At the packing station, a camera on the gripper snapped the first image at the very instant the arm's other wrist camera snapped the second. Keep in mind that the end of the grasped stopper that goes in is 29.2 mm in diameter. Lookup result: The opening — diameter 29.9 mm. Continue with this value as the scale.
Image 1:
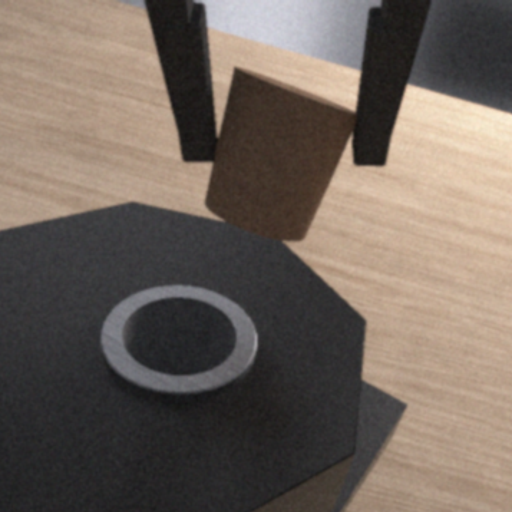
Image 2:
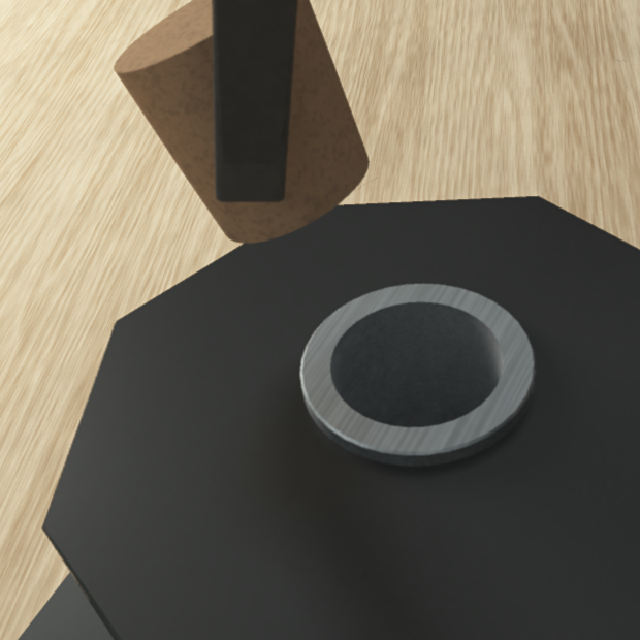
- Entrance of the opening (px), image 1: (180, 333)
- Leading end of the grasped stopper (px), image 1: (255, 219)
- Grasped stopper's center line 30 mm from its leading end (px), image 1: (295, 99)
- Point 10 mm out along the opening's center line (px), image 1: (181, 305)
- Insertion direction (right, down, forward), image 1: [-0.15, 0.70, 0.70]
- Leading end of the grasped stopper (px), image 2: (294, 193)
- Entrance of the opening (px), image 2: (414, 361)
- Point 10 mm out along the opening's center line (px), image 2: (412, 320)
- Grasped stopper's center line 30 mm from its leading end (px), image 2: (208, 27)
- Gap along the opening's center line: 27.0 mm
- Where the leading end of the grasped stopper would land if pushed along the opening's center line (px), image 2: (314, 309)
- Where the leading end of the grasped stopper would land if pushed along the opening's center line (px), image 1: (245, 299)
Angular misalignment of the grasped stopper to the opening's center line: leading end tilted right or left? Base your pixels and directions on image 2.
Right
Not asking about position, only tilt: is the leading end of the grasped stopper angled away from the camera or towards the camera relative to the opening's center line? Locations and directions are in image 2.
Towards
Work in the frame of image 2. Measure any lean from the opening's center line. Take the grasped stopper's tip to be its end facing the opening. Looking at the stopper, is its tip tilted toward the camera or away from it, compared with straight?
toward
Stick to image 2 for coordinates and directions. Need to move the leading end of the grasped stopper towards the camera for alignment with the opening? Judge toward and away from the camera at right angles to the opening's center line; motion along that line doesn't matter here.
Yes
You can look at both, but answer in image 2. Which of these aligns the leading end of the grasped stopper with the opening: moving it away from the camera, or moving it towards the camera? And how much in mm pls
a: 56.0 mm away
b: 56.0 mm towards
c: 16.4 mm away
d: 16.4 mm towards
d
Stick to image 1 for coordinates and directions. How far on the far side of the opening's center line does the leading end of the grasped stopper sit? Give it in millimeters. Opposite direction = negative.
+16.5
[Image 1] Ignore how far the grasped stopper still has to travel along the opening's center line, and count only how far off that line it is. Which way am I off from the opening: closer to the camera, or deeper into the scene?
Deeper into the scene.
